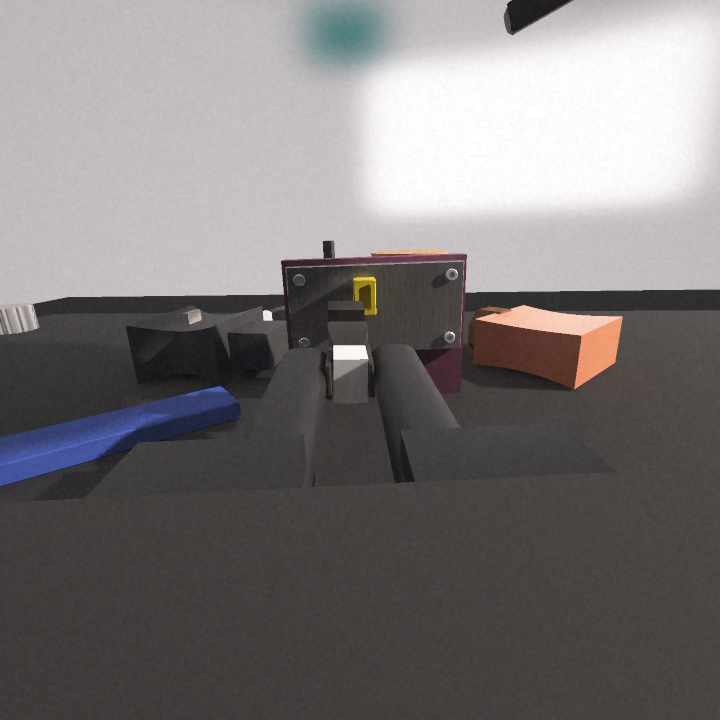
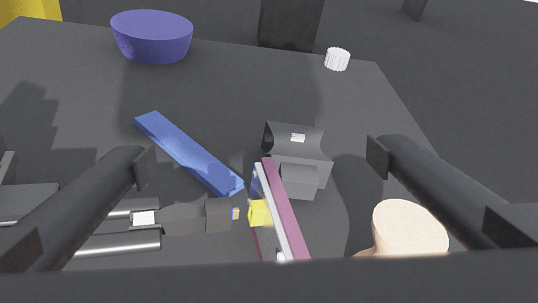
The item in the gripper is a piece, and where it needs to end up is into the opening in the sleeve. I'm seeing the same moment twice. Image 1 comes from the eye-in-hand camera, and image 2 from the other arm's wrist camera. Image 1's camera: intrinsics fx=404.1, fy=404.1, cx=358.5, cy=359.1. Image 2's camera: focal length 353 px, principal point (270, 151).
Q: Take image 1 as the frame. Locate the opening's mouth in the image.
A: (365, 297)
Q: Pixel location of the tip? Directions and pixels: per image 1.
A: (344, 321)
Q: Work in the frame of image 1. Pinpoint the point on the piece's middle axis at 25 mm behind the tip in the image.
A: (346, 339)
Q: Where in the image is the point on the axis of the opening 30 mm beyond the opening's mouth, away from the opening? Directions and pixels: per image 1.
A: (369, 312)
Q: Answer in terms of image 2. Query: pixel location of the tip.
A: (238, 212)
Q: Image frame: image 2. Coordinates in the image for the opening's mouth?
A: (250, 213)
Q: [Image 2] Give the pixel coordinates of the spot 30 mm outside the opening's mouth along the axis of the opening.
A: (200, 217)
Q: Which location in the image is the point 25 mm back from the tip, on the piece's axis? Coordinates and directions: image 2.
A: (198, 217)
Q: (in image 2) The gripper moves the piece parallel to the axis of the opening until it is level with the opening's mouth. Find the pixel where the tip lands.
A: (245, 211)
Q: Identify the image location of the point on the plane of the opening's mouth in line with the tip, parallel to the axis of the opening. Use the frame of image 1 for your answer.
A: (344, 319)
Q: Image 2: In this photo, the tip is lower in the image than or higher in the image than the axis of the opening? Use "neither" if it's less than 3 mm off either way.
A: neither
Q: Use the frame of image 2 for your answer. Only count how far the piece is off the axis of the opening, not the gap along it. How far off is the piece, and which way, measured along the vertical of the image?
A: 1.3 mm toward the top
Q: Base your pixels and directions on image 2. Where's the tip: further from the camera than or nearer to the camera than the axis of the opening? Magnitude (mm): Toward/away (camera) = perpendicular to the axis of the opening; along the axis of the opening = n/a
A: 11.9 mm further
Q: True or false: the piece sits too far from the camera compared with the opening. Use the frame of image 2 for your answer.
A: True
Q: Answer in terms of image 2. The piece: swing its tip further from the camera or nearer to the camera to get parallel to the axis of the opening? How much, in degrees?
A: 0.7° further
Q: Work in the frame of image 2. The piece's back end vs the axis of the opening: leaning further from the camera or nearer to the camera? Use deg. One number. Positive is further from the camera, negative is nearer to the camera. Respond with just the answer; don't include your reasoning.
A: 0.7
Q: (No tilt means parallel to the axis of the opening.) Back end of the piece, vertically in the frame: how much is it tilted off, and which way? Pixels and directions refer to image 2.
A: 2.1°, down
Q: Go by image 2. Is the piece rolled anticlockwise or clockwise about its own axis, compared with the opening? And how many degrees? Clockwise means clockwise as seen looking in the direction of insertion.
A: 2.6° clockwise
